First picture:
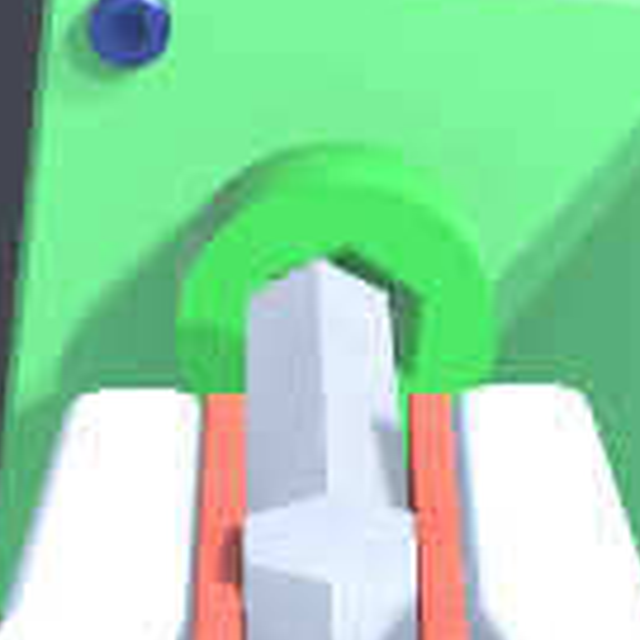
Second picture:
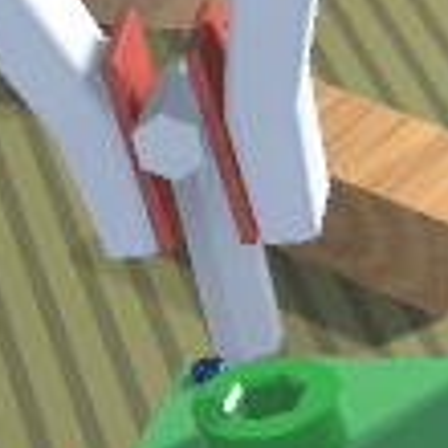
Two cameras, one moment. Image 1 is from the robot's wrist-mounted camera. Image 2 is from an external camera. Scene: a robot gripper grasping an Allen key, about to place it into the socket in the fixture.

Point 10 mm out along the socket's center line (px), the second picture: (249, 332)
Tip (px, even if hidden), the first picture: (318, 328)
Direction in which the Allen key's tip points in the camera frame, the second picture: [0.28, 0.90, 0.32]
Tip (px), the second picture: (250, 347)
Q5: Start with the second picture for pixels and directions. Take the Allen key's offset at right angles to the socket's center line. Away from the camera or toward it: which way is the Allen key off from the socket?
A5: away
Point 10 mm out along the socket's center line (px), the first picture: (341, 397)
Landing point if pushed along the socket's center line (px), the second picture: (260, 385)
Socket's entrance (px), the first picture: (337, 331)
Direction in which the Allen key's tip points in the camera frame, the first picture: [-0.03, -0.32, 0.95]
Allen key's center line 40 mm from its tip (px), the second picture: (184, 83)
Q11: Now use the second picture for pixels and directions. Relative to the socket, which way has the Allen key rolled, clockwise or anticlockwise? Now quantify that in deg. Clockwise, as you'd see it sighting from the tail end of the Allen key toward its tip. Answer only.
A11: Anticlockwise, 8°
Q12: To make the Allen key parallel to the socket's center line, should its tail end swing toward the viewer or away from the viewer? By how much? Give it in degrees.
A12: 0°
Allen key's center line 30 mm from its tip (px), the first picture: (328, 555)
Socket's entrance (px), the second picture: (265, 396)
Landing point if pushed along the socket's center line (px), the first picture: (316, 290)
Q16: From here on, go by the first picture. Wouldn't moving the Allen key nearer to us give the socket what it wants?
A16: No
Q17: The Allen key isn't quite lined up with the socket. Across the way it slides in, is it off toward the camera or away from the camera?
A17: toward
